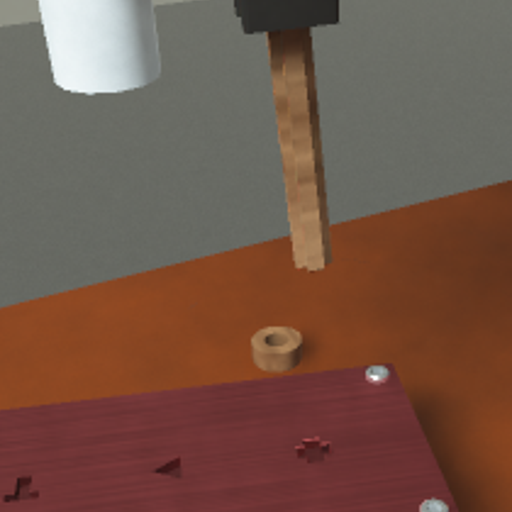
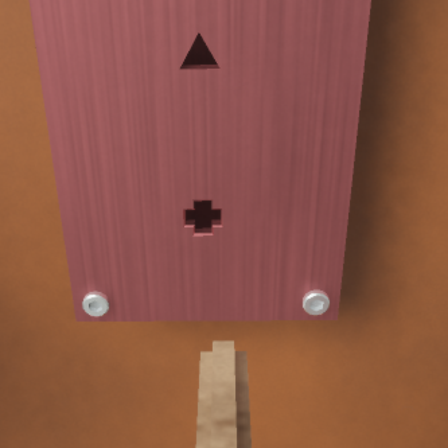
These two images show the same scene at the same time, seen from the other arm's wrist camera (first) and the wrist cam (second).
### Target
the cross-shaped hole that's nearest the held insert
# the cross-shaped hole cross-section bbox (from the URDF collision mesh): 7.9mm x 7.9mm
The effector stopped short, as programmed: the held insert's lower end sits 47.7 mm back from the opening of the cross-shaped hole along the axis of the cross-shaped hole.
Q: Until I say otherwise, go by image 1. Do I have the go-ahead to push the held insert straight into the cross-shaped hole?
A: Not yet. Swing the held insert's back end 4° right, pivoting on its leading end. Shift the held insert 1.0 mm left and 4.5 mm toward the camera. Then push it straight in.
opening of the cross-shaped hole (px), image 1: (314, 450)
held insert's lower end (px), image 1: (313, 263)
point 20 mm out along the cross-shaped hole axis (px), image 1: (312, 382)
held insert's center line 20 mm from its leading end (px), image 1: (303, 173)
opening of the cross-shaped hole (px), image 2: (203, 218)
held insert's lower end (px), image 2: (223, 358)
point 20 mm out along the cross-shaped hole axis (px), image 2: (201, 264)
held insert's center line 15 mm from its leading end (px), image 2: (223, 415)
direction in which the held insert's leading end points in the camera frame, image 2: [0.03, -0.51, 0.86]
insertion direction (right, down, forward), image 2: [0.03, -0.58, 0.82]
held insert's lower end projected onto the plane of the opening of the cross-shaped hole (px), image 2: (222, 224)
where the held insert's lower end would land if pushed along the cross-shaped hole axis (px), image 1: (318, 437)

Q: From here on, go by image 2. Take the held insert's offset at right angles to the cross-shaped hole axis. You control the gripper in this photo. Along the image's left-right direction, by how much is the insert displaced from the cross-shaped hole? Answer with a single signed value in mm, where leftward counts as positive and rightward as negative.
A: -4.3 mm

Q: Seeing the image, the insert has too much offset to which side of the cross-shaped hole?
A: The right
